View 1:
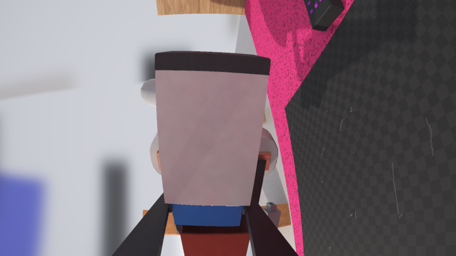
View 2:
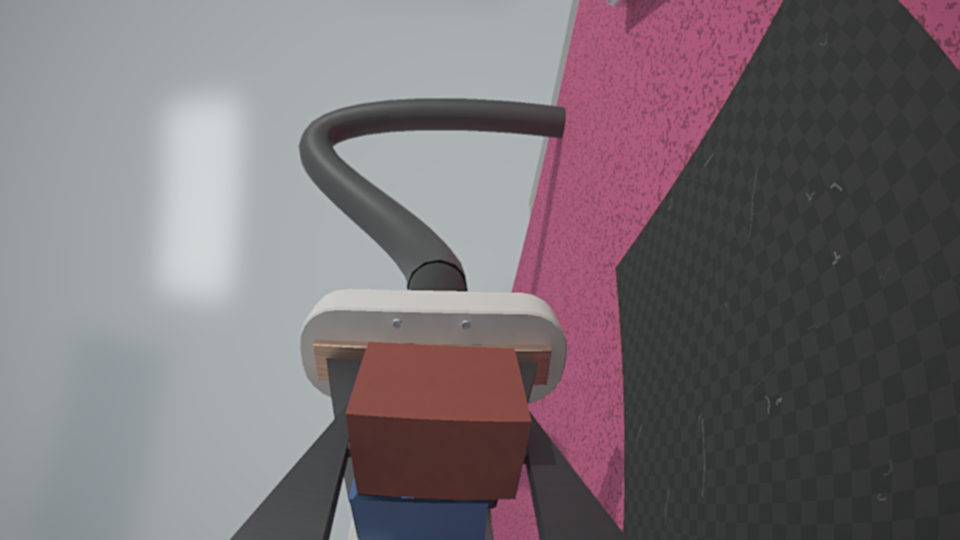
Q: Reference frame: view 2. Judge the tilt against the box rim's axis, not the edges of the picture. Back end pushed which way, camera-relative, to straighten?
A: Away from the camera.
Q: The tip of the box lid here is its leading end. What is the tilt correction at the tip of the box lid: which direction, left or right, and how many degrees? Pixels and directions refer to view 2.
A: Right, 2°
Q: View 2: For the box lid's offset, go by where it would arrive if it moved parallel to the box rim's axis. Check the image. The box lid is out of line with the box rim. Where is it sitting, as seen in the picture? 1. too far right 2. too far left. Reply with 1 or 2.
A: 1
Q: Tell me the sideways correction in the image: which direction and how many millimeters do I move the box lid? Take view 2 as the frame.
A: Left, 5.4 mm
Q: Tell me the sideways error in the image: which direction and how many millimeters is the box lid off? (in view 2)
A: Right, 5.4 mm
